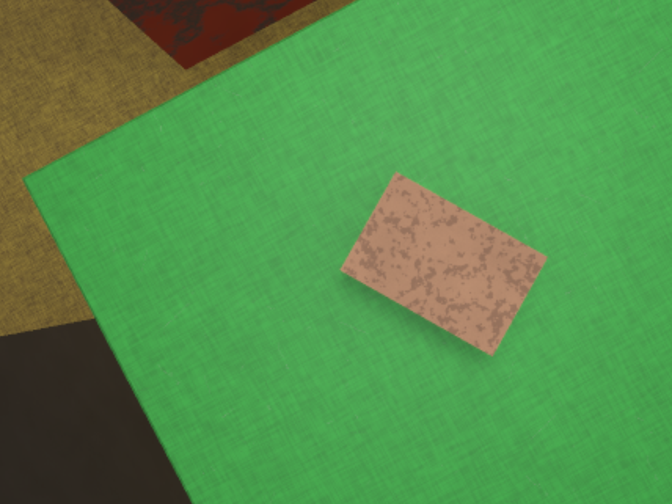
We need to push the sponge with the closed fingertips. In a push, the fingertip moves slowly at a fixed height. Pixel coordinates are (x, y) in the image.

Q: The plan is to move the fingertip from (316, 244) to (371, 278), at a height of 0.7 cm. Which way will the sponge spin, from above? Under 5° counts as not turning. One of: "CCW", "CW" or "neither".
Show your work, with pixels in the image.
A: In the image, it goes mostly right.
The center of mass is at (442, 263).
The push's line passes below the center of mass.
Pushing right, below the center of mass, turns it counterclockwise.
Answer: CCW
